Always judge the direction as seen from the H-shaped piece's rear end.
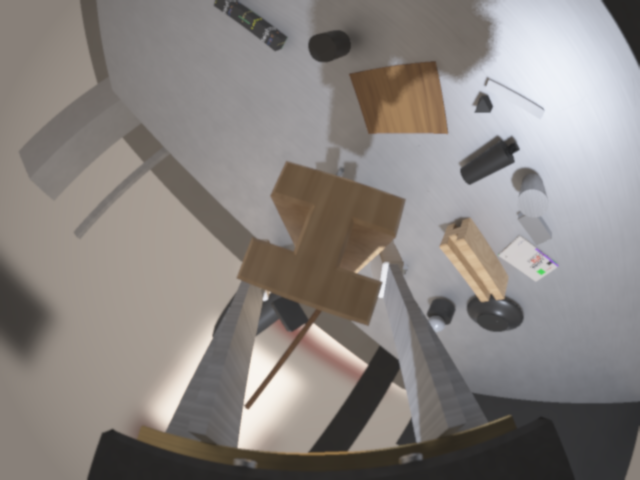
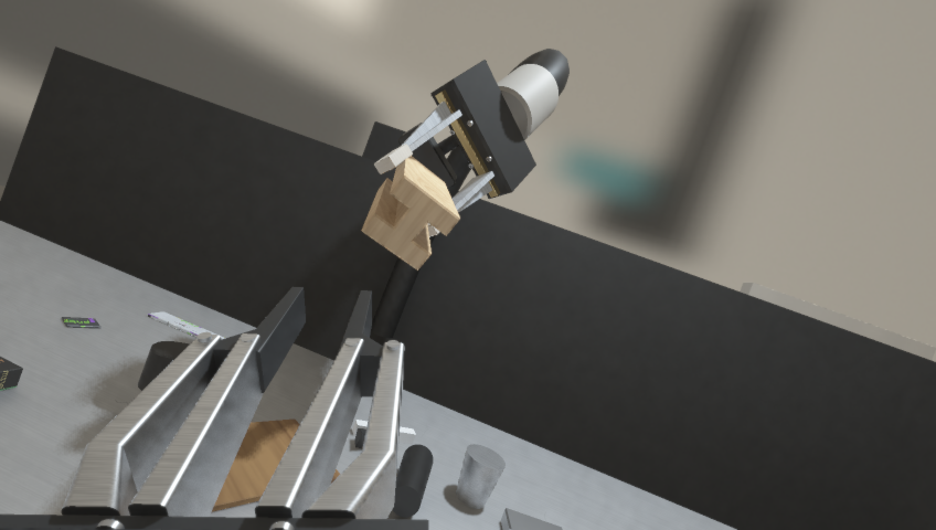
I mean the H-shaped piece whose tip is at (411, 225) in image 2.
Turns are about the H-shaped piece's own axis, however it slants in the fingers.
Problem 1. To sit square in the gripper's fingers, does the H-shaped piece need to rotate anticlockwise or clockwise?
Anticlockwise
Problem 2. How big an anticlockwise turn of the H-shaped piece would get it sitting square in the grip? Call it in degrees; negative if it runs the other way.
21
